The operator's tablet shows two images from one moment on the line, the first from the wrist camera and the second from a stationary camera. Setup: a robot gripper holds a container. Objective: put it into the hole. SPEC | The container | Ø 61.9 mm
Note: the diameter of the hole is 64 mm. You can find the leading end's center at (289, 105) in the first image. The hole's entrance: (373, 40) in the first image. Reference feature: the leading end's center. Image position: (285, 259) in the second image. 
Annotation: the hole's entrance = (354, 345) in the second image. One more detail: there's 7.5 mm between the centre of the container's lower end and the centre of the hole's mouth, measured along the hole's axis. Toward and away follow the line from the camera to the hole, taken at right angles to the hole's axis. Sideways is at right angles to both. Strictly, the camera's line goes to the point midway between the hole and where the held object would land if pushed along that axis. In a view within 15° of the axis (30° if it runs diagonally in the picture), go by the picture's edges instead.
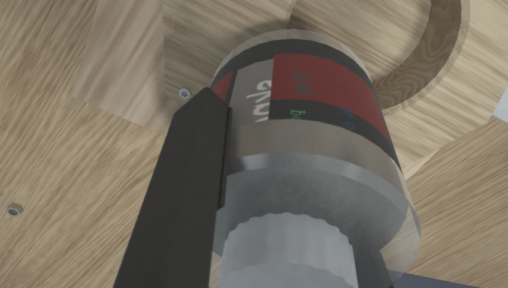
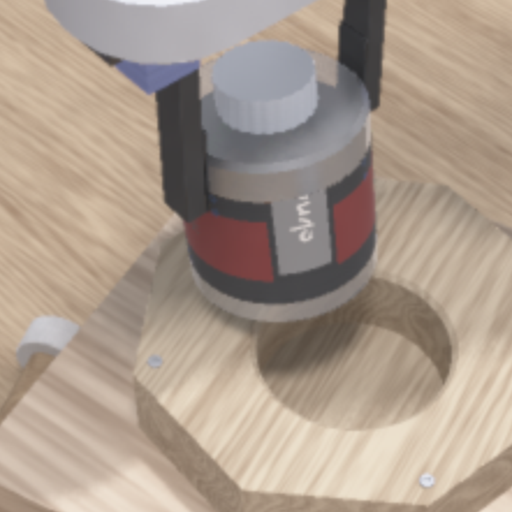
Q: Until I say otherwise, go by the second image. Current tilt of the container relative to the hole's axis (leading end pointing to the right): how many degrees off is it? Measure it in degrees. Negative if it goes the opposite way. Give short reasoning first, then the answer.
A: Leading end at (285, 259)
50 mm back along its center line: (271, 142)
If it were straight, that would be at (286, 152)
The difference has a component of 15.3 px to the left
At about 3.25 px/mm, that's 15.3 / 3.25 = 4.7 mm
Its rear end leans asin(4.7 / 50) = 5° that way, so its leading end points to the right
Final answer: 5
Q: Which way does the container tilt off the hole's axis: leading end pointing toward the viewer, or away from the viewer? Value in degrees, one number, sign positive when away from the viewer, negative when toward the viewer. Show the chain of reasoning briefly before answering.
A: Leading end at (285, 259)
50 mm back along its center line: (271, 142)
If it were straight, that would be at (286, 152)
The difference has a component of 10.5 px away from the viewer
At about 2.28 px/mm, that's 10.5 / 2.28 = 4.6 mm
Its rear end leans asin(4.6 / 50) = 5° that way, so its leading end points toward the viewer
Final answer: -5
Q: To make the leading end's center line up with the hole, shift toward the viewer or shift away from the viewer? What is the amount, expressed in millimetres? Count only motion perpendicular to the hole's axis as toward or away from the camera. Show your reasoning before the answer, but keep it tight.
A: The second image: leading end at (285, 259), hole at (354, 345)
The first image: leading end at (289, 105), hole at (373, 40)
Let g be the gap along the axis, d the offset away from the second image's camera, and s the offset to the right in the second image
s ≈ -23.8 mm
In the second image it looks 26.9 mm out along the axis: 0.62 g + 0.78 d + 0.03 s = 26.9
In the first image it looks -2.4 mm out along the axis: 0.44 g - 0.68 d - 0.59 s = -2.4
Solving: g = 7.8 mm, d = 29.2 mm
Final answer: 29.2 mm toward
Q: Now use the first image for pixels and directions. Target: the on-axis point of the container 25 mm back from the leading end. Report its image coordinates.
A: (288, 146)
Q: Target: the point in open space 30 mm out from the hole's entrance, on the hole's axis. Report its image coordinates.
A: (402, 73)
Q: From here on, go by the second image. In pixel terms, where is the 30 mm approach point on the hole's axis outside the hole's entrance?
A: (358, 285)
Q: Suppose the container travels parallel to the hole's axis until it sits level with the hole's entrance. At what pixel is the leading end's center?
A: (285, 274)
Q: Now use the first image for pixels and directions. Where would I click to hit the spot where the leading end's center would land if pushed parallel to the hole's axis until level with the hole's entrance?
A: (287, 96)
